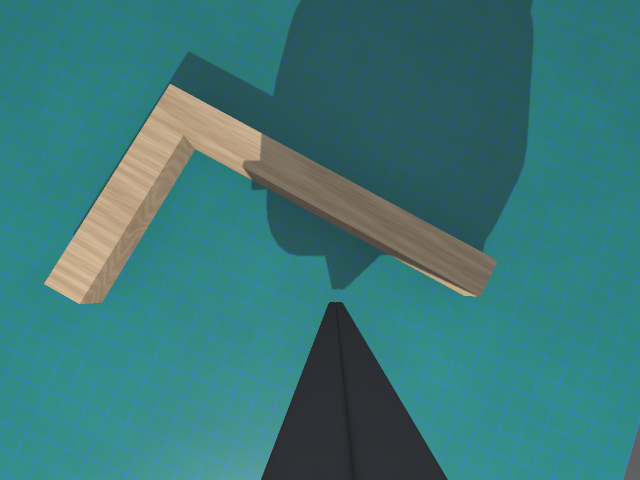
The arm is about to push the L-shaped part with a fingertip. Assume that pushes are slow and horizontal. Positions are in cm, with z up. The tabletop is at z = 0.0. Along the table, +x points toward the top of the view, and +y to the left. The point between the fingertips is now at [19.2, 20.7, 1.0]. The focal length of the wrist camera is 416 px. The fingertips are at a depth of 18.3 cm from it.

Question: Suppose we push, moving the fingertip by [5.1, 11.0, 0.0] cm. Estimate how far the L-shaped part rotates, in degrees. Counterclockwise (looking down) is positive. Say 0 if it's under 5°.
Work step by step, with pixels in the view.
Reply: The push goes from [335, 307] to [89, 193].
In the view, it goes mostly left.
The center of mass is at [255, 198].
The push's line passes below the center of mass.
Pushing left, below the center of mass, turns it clockwise.
Answer: -8
